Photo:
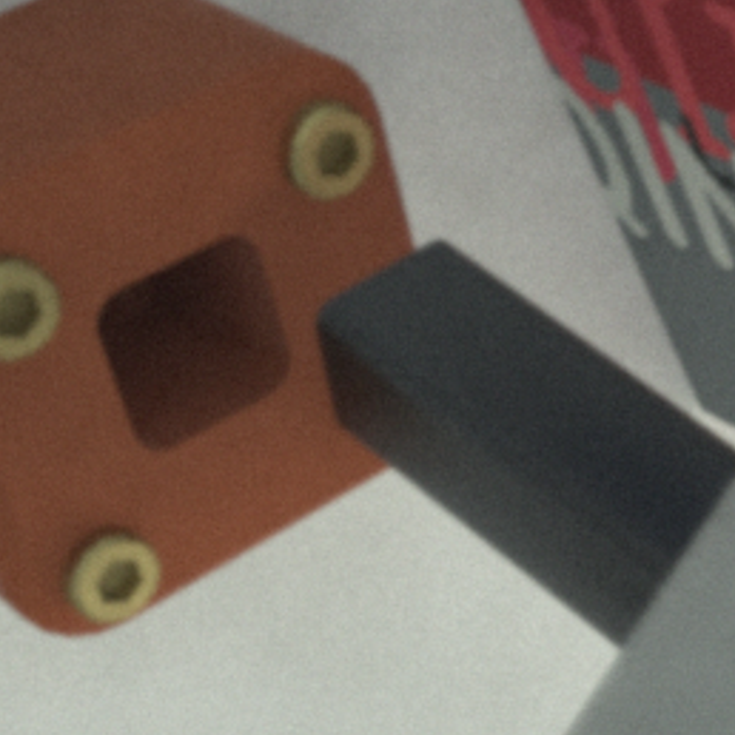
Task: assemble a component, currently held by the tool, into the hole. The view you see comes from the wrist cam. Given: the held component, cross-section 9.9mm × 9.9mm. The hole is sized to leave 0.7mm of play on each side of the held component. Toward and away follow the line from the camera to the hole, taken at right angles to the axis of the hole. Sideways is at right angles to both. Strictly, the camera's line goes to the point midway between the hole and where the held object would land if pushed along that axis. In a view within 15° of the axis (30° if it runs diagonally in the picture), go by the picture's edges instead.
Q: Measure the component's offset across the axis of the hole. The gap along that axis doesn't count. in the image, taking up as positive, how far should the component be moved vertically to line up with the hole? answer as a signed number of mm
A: -6.4 mm
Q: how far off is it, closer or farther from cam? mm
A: farther, 3.5 mm
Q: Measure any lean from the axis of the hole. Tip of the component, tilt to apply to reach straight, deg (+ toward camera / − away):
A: -8°
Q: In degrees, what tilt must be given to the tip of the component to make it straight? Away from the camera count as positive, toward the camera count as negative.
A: +8°
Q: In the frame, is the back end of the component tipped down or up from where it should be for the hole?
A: down
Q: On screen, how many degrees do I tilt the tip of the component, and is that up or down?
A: 6°, down
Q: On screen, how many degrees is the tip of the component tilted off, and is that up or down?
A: 6°, up
